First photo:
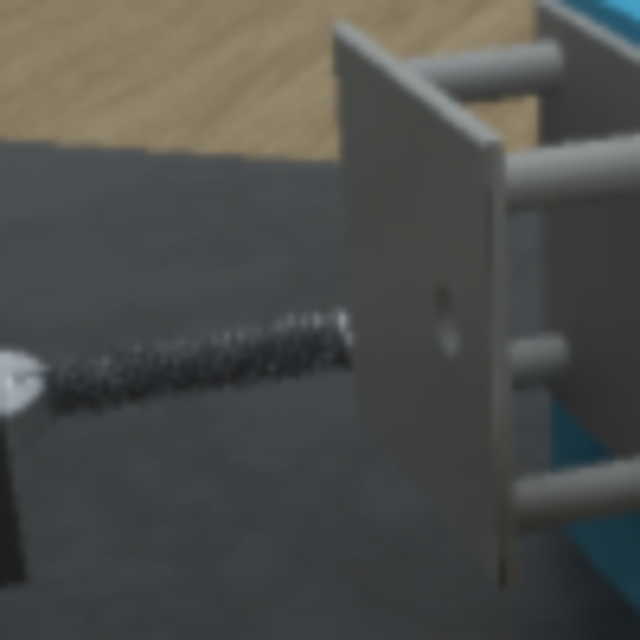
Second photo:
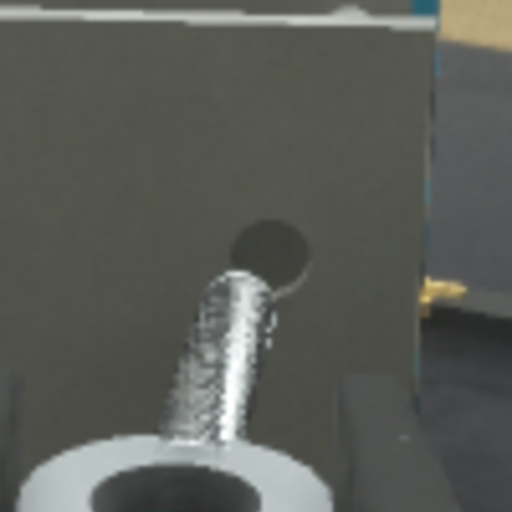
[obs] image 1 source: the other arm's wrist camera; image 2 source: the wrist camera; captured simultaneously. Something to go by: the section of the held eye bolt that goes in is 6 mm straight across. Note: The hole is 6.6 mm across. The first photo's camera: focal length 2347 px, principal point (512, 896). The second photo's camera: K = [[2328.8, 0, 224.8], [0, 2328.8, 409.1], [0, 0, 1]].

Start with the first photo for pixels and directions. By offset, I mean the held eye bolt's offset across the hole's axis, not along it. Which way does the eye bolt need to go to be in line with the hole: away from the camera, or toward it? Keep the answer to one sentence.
It needs to go toward the camera.
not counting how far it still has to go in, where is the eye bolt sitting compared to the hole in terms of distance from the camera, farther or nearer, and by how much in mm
farther, 2.9 mm
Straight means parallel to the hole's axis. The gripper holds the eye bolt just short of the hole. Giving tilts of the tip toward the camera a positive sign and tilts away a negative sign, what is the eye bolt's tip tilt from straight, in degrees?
+8.0°
